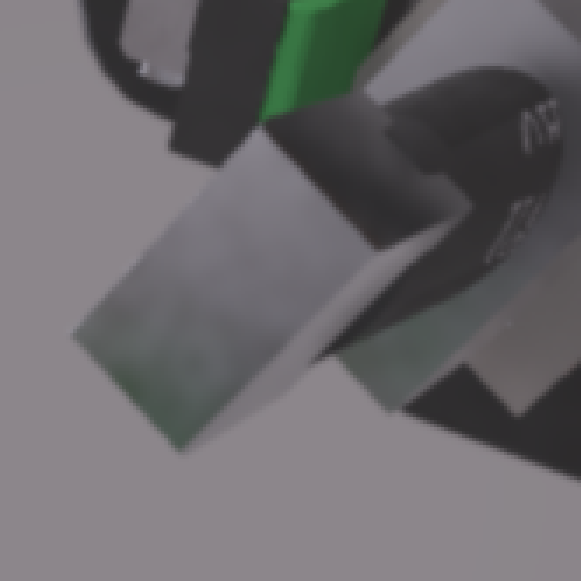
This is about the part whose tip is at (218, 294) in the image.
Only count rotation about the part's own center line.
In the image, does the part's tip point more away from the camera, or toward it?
toward

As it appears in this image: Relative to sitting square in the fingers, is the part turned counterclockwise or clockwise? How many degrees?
clockwise, 27 degrees
